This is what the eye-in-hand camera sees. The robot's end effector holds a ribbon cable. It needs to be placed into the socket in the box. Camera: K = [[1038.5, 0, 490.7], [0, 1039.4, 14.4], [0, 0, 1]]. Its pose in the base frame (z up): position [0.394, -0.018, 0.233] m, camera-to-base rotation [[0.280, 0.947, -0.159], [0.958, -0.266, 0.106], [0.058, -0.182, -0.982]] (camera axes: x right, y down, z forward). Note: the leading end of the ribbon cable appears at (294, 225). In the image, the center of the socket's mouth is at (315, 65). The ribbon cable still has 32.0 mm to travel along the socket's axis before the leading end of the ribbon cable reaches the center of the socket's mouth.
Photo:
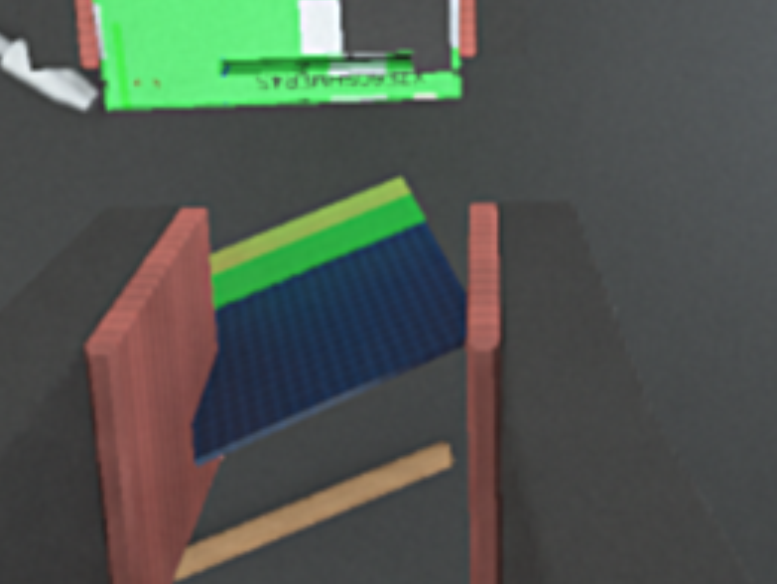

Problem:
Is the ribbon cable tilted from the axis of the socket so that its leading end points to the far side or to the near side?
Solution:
far side
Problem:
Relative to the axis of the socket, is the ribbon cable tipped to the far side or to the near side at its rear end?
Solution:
near side
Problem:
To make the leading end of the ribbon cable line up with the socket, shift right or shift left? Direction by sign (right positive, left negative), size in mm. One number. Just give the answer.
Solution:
-1.7
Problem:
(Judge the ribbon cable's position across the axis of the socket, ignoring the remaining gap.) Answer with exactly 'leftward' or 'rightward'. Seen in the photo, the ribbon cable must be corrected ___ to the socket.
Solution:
leftward
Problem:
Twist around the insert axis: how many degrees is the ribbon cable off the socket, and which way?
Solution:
15°, counterclockwise
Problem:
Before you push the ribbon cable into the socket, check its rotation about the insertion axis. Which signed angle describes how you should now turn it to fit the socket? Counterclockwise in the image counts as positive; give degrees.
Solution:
-15°
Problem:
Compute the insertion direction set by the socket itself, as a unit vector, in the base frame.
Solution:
[-0.46, 0.11, -0.88]
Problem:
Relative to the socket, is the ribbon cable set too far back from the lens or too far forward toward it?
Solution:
Too far back from the lens, 5.5 mm.
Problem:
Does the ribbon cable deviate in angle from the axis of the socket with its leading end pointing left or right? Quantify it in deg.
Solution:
13° left
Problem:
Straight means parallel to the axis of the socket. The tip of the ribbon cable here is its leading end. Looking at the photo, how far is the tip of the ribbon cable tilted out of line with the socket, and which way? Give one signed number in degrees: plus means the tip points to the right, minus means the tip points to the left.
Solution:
-13°
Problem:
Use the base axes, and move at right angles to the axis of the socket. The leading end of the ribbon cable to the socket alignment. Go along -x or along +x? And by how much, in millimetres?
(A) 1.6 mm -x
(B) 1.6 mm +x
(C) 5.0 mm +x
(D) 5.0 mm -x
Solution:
D
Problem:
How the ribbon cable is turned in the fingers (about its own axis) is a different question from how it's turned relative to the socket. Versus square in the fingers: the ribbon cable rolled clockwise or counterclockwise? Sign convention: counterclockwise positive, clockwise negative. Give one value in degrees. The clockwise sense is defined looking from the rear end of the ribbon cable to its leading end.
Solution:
15
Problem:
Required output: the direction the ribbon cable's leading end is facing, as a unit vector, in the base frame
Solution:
[-0.48, -0.13, -0.87]
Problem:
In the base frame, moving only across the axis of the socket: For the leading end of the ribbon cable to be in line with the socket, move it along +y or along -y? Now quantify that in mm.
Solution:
1.0 mm +y
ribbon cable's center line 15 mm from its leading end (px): (317, 300)
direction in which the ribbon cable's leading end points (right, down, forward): [-0.31, -0.27, 0.91]
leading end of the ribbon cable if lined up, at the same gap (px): (288, 175)
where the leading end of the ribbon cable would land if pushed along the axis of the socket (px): (319, 105)
